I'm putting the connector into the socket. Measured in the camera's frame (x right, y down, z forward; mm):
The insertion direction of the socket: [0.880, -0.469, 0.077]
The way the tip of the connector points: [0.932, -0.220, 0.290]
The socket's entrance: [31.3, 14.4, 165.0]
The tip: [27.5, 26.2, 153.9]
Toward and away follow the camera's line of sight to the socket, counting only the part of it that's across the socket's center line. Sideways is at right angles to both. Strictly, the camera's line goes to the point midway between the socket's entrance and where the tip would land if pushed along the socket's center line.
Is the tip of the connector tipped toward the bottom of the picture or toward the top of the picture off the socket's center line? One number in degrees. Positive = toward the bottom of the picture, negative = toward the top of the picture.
11
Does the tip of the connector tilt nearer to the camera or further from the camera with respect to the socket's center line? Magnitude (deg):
Further, 15°
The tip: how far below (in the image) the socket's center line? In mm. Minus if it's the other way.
10.5
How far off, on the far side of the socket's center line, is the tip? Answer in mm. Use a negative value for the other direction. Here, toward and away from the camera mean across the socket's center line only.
-8.4
